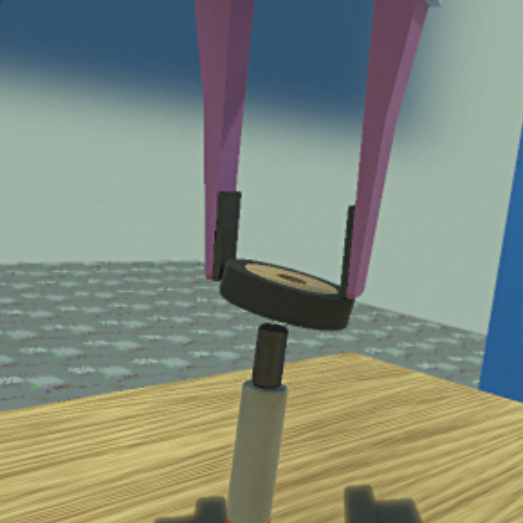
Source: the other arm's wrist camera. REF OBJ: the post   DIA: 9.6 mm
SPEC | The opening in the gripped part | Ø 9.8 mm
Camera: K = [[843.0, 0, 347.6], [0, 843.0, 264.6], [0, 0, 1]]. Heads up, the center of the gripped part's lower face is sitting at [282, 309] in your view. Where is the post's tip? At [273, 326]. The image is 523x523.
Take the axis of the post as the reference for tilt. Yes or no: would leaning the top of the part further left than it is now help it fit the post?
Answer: yes

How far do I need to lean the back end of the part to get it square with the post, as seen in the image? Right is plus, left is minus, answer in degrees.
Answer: -8°

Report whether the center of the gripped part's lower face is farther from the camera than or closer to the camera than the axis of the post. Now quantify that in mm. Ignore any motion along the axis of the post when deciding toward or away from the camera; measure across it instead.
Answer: Hard to tell from this view: somewhere between 6 mm closer and 6 mm farther. I'd look again from closer, or from another side.

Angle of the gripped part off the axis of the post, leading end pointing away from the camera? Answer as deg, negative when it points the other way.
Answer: 1

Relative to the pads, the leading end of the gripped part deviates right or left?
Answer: left

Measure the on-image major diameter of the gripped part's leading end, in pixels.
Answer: 133 px

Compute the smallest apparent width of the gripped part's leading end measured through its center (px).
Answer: 26 px

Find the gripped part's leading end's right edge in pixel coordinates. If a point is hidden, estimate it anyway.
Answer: [346, 327]

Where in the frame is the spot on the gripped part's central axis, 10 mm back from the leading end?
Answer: [291, 279]

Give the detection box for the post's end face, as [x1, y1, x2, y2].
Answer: [261, 323, 286, 328]

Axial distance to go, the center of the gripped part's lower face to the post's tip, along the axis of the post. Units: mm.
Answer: 6 mm

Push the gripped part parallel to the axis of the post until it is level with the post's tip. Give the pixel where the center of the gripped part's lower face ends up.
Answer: [280, 327]

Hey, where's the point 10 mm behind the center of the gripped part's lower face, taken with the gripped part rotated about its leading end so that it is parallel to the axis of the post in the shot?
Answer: [287, 278]

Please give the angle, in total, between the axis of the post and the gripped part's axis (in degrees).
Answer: 8 deg
